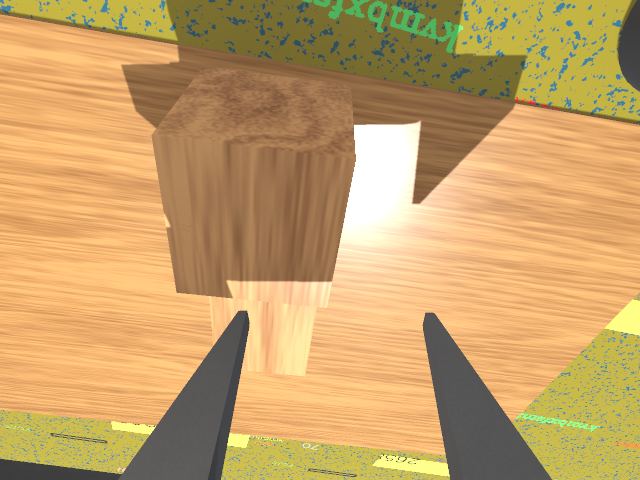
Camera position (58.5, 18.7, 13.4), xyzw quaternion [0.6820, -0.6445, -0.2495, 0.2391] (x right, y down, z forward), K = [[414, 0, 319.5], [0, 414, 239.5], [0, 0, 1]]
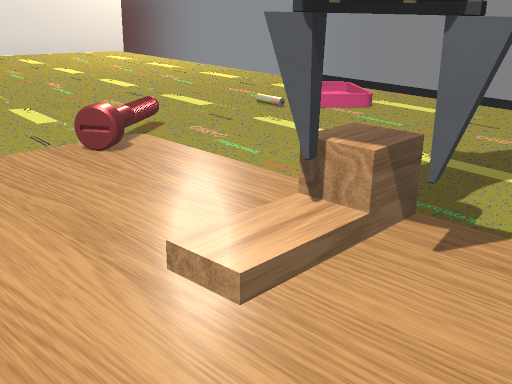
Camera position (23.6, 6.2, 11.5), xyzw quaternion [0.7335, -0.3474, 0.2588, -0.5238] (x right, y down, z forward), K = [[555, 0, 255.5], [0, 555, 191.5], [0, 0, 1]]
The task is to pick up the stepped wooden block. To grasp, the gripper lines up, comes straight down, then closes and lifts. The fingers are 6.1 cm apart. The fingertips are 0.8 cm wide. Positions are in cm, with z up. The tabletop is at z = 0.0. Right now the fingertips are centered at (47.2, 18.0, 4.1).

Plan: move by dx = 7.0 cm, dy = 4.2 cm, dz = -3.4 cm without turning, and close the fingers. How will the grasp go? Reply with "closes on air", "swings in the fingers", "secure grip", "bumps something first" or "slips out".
bumps something first

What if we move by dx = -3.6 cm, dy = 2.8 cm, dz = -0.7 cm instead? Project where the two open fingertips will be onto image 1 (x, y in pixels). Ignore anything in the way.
(191, 354) and (336, 356)

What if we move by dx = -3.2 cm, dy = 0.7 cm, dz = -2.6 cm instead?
(247, 315) and (384, 316)

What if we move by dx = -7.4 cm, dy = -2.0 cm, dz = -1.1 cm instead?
(303, 397) and (430, 400)

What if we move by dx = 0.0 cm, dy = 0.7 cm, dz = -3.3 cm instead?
(243, 253) and (393, 253)

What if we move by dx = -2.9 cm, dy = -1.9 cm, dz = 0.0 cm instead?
(301, 365) and (457, 368)

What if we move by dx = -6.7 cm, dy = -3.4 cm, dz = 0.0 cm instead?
(331, 414) and (467, 417)
